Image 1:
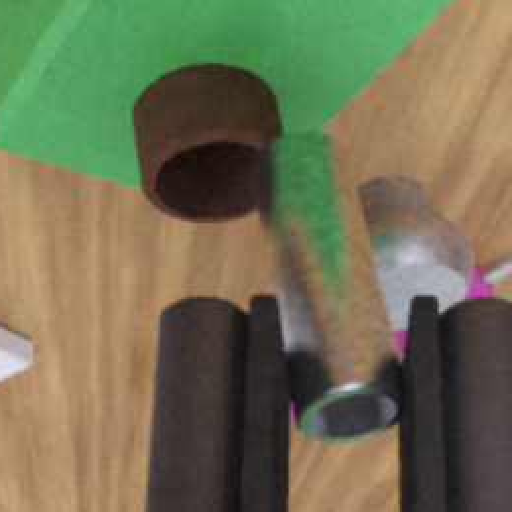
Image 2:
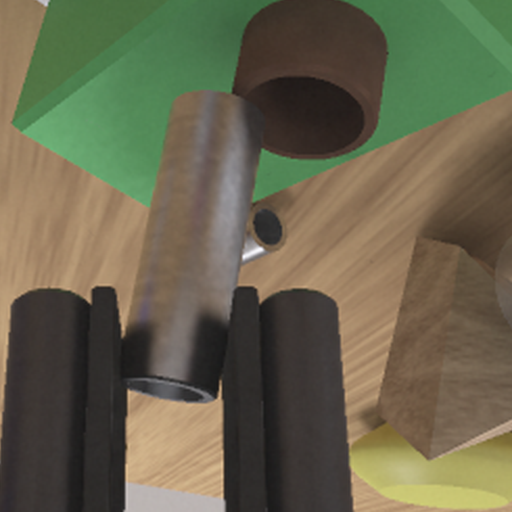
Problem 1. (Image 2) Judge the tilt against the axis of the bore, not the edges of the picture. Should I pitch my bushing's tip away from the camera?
Yes.
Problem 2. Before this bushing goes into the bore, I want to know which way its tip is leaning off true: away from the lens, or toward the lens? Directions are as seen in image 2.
Toward the lens
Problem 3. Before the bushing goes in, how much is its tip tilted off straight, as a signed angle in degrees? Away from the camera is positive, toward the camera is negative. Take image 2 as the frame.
-7.1°
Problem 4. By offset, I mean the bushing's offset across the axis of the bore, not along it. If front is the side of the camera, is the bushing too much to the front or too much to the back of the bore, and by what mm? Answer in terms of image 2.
Too much to the back, 1.4 mm.
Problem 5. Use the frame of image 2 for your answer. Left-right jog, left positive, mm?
-8.6 mm
